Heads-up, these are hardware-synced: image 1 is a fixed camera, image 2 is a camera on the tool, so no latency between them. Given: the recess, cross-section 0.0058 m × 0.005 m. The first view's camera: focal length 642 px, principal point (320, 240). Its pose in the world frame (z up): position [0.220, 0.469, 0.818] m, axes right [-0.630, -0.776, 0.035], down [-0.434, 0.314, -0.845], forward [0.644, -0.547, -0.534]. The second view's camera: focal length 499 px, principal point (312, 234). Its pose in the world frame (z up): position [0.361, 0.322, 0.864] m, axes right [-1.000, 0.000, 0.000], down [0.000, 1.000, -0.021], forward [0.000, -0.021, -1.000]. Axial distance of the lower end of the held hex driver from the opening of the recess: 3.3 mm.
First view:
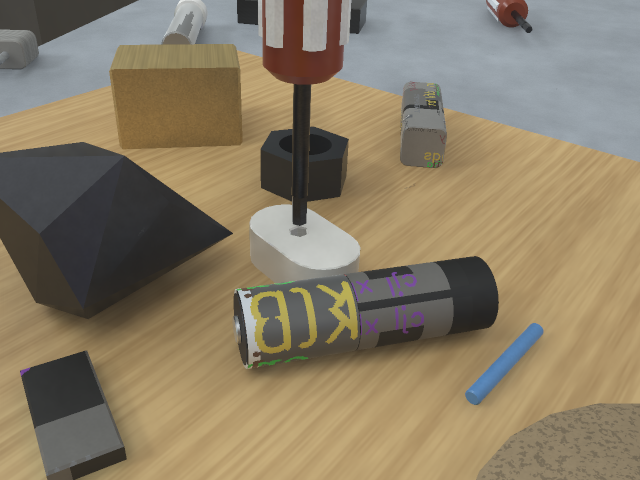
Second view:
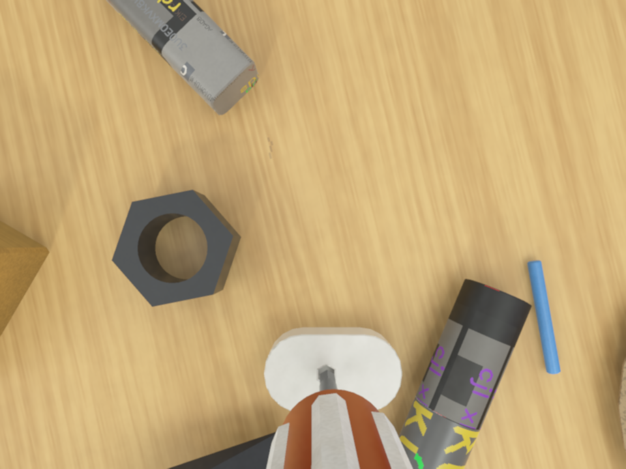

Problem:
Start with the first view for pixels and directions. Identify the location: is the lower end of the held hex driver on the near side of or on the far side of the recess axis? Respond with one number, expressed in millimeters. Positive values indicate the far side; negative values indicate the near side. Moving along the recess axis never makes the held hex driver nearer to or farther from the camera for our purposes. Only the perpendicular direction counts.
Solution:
-0.1
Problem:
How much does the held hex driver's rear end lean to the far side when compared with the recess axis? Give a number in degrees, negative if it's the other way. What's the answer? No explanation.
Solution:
0.1
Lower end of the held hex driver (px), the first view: (299, 222)
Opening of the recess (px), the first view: (298, 231)
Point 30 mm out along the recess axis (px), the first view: (300, 144)
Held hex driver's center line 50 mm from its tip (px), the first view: (302, 65)
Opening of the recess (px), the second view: (326, 374)
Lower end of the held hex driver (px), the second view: (327, 377)
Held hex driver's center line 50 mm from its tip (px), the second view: (334, 444)
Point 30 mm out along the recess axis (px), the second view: (329, 406)
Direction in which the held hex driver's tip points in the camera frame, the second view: [0.00, 0.02, 1.00]
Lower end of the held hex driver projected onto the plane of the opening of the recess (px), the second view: (326, 374)
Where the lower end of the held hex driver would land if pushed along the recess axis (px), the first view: (298, 231)
